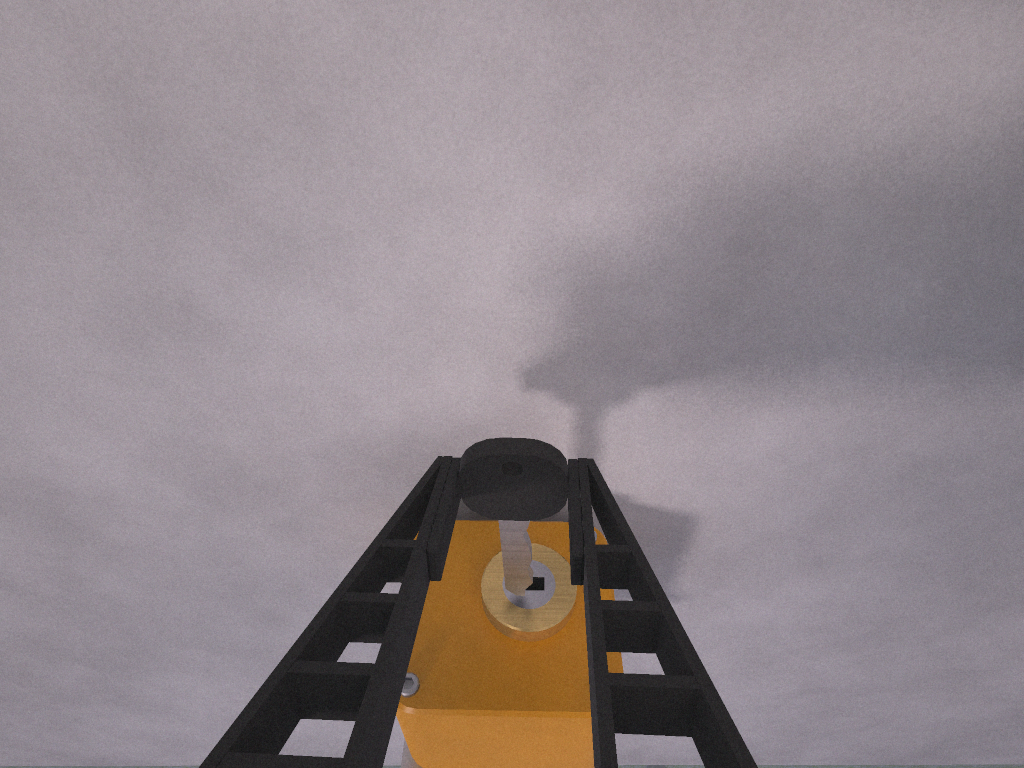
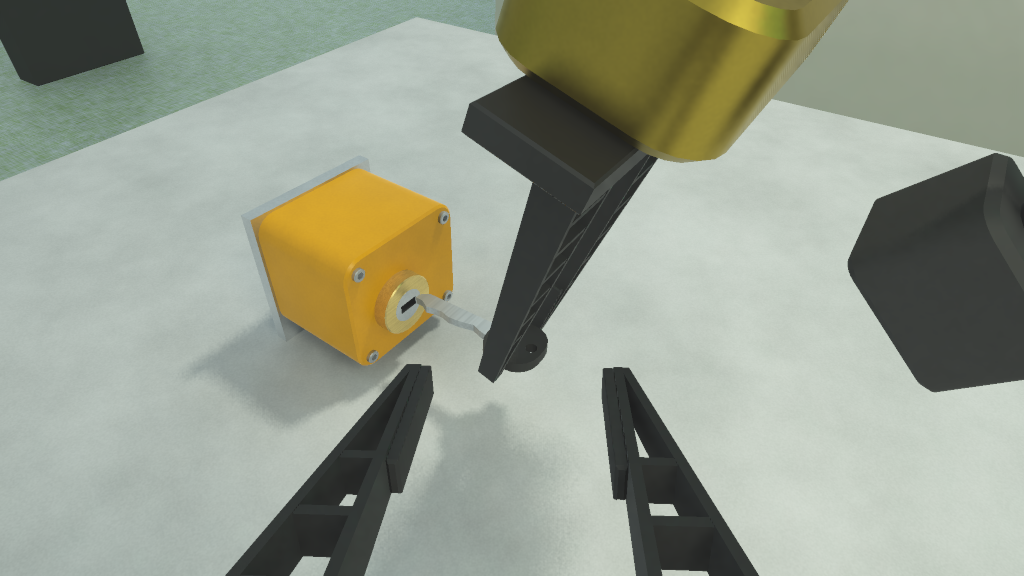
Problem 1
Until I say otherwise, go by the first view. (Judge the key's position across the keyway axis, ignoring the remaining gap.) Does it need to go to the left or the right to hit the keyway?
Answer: right
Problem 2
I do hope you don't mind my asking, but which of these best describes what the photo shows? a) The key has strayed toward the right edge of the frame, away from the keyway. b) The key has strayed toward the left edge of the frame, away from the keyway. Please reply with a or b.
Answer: b
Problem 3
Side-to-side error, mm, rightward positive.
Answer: -1.8 mm
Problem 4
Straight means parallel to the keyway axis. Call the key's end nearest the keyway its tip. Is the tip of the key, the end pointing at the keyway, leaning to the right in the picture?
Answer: Yes
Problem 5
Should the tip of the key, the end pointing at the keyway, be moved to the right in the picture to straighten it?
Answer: No
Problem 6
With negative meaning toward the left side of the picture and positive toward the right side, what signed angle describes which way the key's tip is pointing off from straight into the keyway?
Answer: +3°
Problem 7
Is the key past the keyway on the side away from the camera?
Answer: No
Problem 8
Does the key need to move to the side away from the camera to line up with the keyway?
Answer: Yes
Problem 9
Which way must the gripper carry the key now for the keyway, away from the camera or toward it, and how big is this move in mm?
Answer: Away from the camera, 3.4 mm.
